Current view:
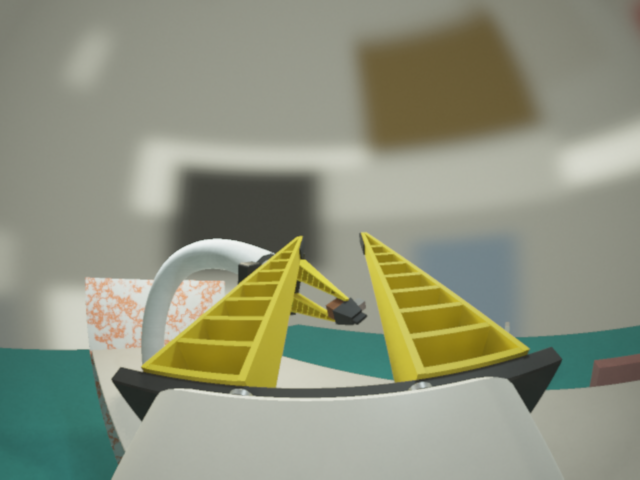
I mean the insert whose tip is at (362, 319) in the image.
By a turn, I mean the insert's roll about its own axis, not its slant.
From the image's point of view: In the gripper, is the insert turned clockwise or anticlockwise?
Anticlockwise
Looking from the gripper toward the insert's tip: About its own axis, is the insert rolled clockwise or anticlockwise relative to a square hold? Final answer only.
Clockwise
